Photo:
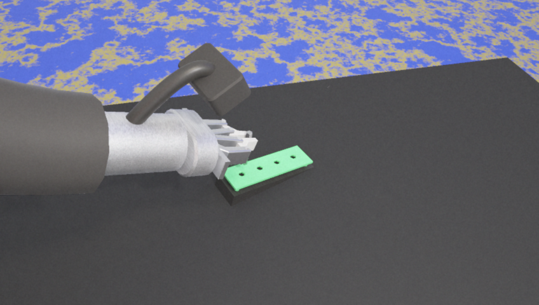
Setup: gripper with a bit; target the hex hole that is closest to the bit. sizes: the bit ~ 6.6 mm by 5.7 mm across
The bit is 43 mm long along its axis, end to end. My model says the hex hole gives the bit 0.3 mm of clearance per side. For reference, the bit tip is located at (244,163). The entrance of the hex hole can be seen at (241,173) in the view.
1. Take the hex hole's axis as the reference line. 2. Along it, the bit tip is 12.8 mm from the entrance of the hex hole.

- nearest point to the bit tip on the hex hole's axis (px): (243,164)
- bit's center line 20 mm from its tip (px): (246,149)
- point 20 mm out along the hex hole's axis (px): (243,159)

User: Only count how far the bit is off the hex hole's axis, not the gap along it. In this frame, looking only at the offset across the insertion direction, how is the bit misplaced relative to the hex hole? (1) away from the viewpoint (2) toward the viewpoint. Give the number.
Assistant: 1

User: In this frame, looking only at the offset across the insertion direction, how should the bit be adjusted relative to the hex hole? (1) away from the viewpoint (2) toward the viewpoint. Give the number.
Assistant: 2
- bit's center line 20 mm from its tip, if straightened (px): (246,149)

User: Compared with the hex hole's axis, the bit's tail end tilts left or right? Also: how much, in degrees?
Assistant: 0.0°
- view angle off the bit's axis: 48.6°
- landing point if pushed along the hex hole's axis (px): (242,172)

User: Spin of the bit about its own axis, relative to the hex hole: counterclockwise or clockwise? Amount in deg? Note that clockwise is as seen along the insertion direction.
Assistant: Hard to tell from this view: somewhere between 36.0° clockwise and 20.0° counterclockwise. I'd look again from closer, or from another side.
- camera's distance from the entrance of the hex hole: 46.3 cm
